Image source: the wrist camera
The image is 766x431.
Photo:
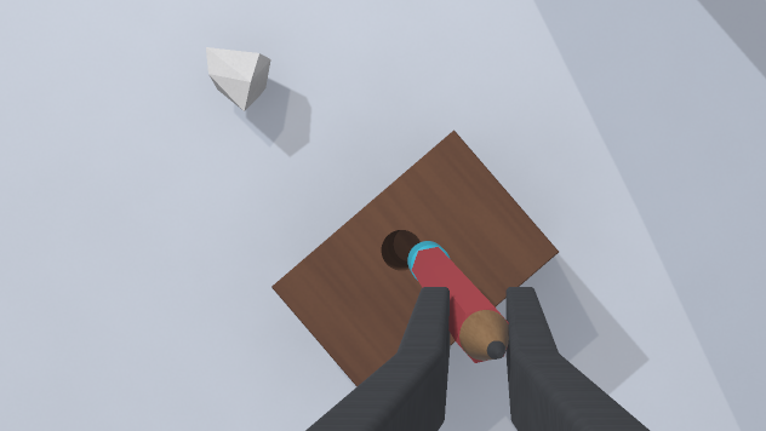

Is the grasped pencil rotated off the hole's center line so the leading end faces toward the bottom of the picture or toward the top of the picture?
up

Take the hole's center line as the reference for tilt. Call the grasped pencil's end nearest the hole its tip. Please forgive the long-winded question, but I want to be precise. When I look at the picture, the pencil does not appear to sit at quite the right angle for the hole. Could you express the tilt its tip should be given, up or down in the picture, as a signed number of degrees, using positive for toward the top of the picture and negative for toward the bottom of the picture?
-5°

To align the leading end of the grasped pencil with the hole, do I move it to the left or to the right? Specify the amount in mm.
left, 7 mm

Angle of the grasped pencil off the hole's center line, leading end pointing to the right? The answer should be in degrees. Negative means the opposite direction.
-10

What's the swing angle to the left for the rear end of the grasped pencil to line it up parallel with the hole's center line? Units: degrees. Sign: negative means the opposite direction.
10

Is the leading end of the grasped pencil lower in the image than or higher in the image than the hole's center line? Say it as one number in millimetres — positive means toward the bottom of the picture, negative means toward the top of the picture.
2

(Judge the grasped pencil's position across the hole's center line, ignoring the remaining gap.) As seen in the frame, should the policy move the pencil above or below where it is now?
Above
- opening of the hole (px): (401, 250)
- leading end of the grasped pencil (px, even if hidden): (426, 259)
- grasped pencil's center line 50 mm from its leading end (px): (459, 301)
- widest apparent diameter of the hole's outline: 41 px
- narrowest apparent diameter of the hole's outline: 41 px
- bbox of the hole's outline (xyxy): [381, 229, 422, 270]
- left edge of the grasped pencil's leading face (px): (411, 260)
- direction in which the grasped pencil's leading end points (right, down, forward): [-0.18, -0.08, 0.98]

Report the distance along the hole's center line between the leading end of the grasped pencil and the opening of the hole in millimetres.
Unclear from nearly end-on: probably 0 to 18 mm. A look from the side would help.
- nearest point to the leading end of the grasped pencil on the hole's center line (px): (397, 252)
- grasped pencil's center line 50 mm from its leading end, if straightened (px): (411, 277)
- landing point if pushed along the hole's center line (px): (429, 257)
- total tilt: 11 deg
